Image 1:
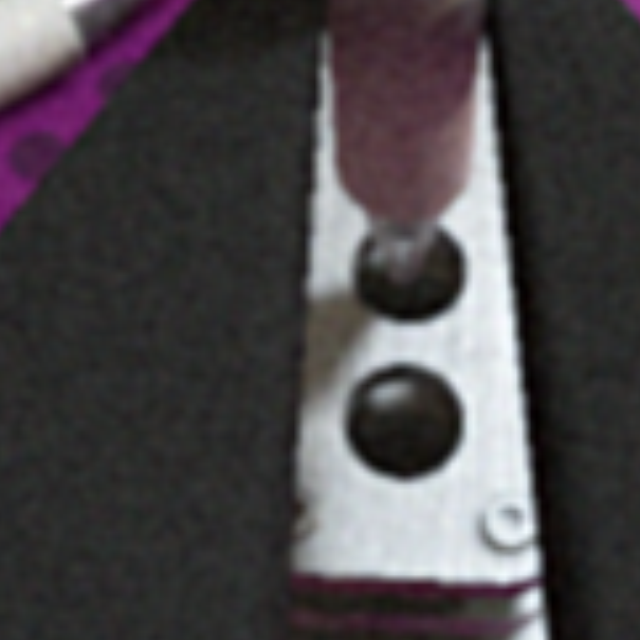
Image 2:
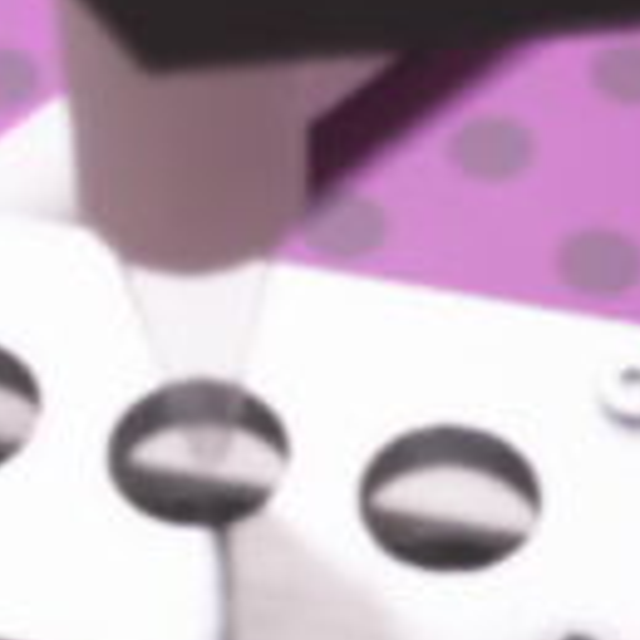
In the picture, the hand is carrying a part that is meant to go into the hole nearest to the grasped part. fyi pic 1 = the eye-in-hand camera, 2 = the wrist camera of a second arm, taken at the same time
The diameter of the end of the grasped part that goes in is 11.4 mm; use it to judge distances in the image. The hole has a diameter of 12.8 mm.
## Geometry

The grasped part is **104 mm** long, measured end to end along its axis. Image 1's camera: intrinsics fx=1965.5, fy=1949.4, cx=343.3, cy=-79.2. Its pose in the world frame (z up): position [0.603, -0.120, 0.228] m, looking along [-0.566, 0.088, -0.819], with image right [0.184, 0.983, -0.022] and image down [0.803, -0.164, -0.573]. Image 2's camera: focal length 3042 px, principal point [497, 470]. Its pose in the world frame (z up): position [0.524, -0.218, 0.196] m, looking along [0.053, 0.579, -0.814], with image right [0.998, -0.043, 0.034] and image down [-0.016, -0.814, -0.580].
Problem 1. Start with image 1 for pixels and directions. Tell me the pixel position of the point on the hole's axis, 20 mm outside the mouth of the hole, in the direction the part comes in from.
[410, 185]
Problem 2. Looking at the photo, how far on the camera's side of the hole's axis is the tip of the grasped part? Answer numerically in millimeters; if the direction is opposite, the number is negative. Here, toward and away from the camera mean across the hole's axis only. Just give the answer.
1.0
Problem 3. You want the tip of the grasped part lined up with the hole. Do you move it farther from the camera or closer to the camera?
Farther
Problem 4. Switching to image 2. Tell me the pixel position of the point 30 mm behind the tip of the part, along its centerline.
[187, 144]
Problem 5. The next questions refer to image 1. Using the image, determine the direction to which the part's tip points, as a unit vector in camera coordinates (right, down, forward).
[0.02, 0.57, 0.82]
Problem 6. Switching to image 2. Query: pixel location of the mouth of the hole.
[198, 452]
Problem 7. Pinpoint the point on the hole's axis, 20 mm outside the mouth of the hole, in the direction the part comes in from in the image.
[182, 257]
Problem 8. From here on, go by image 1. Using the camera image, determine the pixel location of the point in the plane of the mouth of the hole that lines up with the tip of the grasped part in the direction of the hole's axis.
[403, 278]
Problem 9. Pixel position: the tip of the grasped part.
[403, 274]
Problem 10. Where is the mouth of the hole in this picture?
[409, 270]
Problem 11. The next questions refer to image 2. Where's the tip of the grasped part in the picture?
[209, 452]
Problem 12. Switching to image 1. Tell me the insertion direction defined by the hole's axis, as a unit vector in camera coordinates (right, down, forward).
[0.02, 0.57, 0.82]
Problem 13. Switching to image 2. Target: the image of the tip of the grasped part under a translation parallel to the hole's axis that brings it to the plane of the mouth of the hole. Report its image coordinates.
[210, 462]
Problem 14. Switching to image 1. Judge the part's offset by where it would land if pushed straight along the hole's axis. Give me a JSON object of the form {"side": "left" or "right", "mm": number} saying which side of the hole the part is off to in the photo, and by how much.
{"side": "left", "mm": 0.7}
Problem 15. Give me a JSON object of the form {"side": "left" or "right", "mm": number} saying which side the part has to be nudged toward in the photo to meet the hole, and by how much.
{"side": "right", "mm": 0.7}
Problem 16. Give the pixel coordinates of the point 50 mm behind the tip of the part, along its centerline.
[404, 28]
